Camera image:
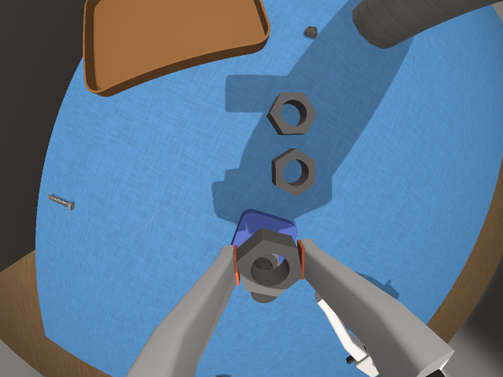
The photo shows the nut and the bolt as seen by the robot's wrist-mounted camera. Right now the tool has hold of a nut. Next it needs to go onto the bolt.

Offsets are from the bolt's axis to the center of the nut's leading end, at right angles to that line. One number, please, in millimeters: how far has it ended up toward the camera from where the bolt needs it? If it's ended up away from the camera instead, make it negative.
+34.8 mm

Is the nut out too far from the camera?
No
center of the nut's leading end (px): [267, 255]
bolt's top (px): [265, 292]
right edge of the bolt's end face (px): [279, 289]
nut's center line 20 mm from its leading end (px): [270, 270]
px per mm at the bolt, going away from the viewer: 1.0
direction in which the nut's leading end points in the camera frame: [-0.02, -0.19, 0.98]
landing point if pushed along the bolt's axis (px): [267, 253]
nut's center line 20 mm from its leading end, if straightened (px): [272, 270]
